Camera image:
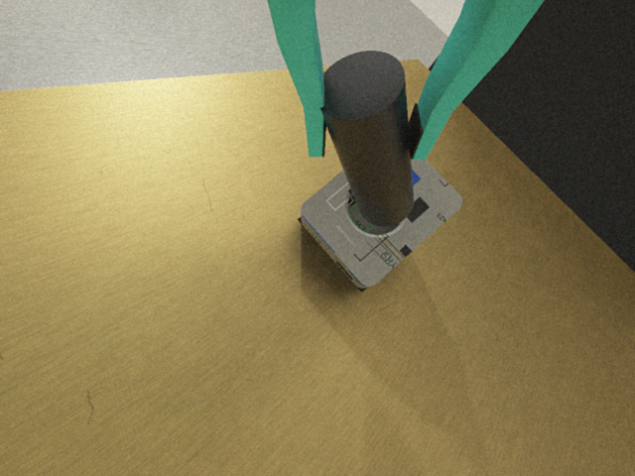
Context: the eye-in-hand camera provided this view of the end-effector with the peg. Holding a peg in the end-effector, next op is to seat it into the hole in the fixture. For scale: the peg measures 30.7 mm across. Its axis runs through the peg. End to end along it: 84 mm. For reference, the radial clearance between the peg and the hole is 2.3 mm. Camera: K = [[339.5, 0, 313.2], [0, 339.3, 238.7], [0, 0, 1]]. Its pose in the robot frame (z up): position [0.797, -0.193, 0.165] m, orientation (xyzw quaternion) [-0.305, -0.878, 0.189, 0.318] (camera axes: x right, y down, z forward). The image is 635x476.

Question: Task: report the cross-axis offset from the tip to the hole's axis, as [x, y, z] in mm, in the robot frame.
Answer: [-0.4, -2.8, 0.3]
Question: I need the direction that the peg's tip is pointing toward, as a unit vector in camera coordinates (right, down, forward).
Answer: [0.29, 0.38, 0.88]
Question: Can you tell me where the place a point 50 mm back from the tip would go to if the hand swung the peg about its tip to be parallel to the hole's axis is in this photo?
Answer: x=411, y=165
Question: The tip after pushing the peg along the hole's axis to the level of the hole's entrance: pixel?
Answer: x=379, y=209
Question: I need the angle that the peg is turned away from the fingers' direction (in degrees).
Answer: 19 deg
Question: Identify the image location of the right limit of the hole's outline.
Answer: x=406, y=206
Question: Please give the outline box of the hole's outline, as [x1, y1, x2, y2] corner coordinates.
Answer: [348, 178, 405, 234]
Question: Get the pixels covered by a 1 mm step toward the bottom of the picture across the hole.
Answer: 1.6
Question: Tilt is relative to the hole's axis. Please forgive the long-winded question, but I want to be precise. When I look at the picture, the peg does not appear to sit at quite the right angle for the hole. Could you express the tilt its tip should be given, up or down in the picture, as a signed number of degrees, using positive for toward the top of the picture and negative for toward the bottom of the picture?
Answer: +12°
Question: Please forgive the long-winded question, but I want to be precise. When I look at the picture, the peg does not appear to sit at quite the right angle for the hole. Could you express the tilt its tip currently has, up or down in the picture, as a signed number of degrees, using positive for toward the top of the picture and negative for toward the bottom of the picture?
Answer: -12°
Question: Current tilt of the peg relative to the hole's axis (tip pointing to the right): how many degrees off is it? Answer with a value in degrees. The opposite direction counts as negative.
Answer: 18
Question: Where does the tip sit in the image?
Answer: x=385, y=201
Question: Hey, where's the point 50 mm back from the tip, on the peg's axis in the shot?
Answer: x=372, y=146
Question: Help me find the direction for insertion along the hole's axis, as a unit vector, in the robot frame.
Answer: [-0.58, 0.00, -0.82]
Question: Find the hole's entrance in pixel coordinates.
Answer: x=377, y=205
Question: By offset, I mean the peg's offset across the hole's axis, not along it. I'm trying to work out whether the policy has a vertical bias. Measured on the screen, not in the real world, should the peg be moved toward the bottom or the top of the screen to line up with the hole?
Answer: Top
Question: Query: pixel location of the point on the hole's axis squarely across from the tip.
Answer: x=382, y=197
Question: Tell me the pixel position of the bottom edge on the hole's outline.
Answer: x=378, y=234
